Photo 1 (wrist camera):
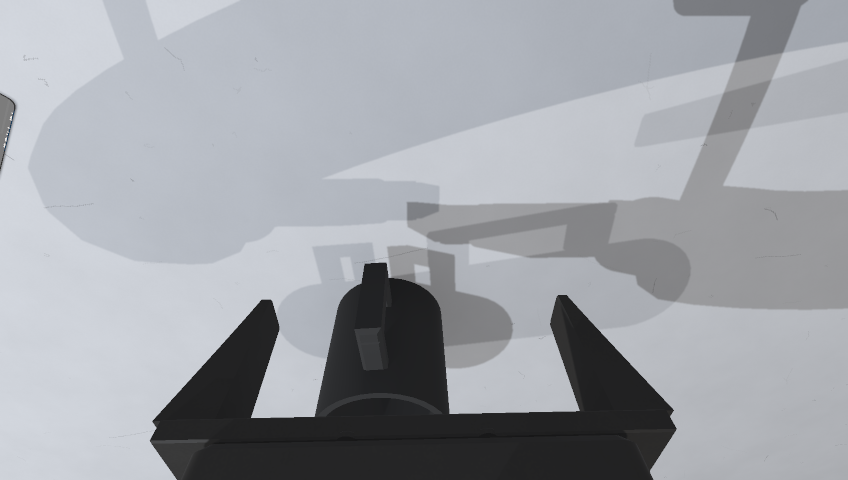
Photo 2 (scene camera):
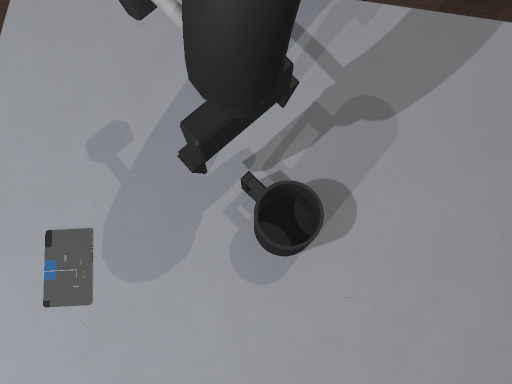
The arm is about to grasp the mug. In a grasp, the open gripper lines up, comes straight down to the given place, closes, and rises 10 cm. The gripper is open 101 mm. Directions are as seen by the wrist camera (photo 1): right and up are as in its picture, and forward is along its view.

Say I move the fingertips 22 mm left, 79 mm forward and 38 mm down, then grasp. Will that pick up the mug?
Yes
